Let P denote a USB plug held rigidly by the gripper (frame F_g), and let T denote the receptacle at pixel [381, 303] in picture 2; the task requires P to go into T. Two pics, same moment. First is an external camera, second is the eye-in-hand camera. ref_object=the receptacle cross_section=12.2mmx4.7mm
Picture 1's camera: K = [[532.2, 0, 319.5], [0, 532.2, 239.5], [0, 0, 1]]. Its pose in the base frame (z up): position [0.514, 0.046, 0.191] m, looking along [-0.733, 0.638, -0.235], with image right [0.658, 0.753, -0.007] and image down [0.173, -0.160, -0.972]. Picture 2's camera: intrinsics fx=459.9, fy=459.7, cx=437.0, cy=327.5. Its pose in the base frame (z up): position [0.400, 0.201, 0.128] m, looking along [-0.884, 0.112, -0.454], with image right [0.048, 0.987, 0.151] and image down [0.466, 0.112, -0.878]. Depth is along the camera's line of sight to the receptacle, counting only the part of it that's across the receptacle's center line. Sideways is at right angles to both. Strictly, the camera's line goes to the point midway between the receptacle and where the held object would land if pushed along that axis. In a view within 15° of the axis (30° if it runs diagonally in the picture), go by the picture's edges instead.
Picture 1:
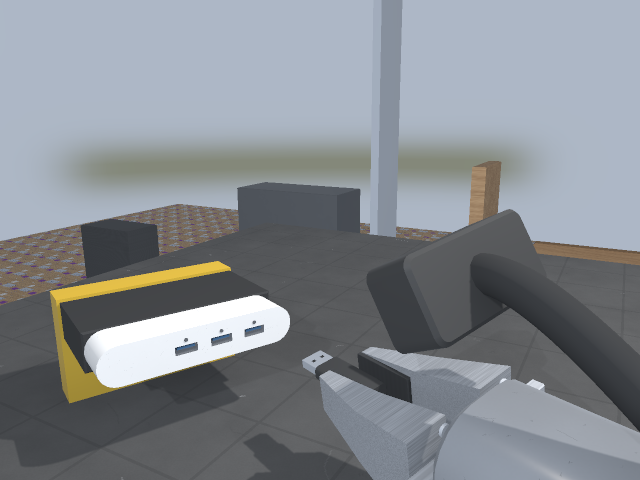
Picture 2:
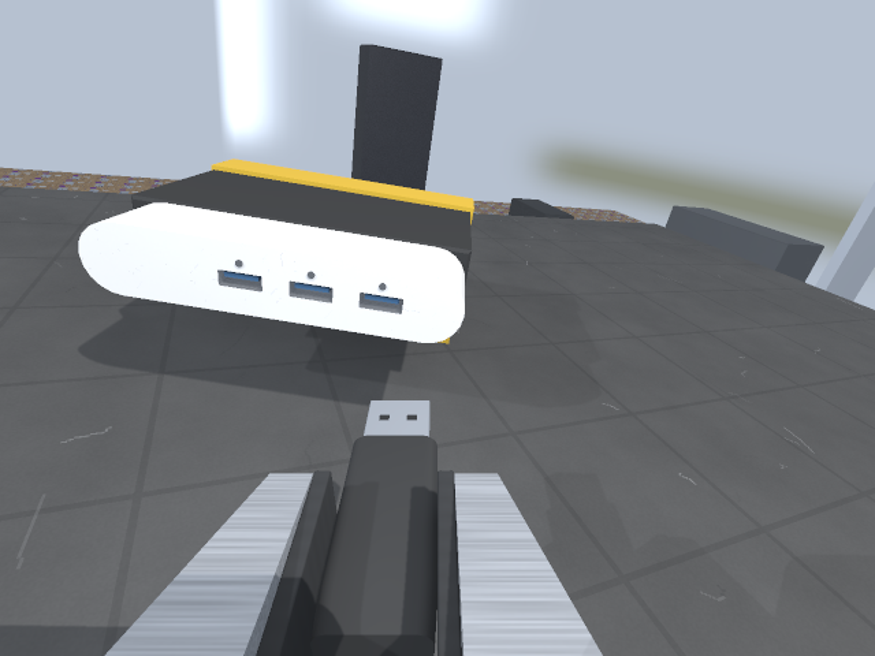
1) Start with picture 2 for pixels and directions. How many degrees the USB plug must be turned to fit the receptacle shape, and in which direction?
9° clockwise
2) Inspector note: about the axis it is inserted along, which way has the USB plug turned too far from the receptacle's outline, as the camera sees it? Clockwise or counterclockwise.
counterclockwise
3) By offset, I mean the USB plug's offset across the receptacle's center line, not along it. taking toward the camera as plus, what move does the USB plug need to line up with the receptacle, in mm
+2.4 mm
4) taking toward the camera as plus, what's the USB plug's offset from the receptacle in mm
-2.4 mm
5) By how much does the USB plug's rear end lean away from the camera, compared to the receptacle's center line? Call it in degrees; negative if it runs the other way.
0
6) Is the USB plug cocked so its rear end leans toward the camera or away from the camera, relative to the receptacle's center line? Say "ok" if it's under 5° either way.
ok
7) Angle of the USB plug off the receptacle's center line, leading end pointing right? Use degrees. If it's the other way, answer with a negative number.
-3
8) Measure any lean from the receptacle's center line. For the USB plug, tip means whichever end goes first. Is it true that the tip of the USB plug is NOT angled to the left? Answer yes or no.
no
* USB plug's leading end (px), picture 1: [311, 358]
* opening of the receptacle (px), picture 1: [254, 330]
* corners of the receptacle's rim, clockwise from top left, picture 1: [244, 329], [263, 324], [264, 332], [244, 337]
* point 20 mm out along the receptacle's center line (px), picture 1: [272, 343]
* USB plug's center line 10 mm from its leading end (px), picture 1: [324, 365]
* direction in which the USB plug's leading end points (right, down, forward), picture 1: [-0.62, -0.19, 0.76]
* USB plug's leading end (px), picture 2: [400, 408]
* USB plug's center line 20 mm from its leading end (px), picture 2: [392, 482]
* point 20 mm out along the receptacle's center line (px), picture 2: [367, 337]
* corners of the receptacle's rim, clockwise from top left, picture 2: [359, 292], [403, 299], [401, 314], [358, 307]
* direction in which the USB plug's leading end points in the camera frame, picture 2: [0.00, -0.47, 0.88]
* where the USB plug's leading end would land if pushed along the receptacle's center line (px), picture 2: [417, 322]
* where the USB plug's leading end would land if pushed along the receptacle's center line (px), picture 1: [271, 332]
